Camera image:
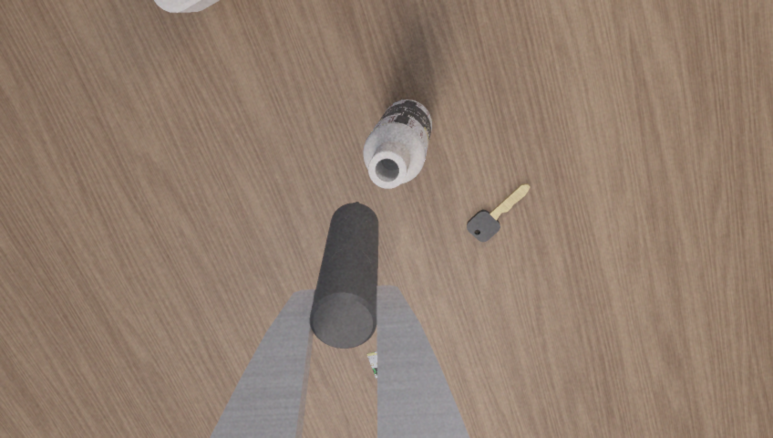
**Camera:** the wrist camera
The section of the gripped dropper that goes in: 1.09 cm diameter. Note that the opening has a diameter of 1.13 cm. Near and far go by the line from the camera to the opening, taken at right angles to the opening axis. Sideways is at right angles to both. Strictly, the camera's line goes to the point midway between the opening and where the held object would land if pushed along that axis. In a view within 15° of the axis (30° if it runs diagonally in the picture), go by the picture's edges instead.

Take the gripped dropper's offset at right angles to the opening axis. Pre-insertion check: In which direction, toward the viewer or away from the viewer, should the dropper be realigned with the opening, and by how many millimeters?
Toward the viewer, 5.0 mm
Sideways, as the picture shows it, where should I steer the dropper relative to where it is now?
Further right
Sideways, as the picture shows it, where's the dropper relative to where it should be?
Too far left
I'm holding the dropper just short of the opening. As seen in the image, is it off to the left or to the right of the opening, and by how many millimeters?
To the left, 5.3 mm
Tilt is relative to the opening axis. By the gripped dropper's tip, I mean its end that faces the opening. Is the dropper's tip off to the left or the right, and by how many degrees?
The left, 8°
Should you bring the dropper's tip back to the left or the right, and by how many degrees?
The right, 8°
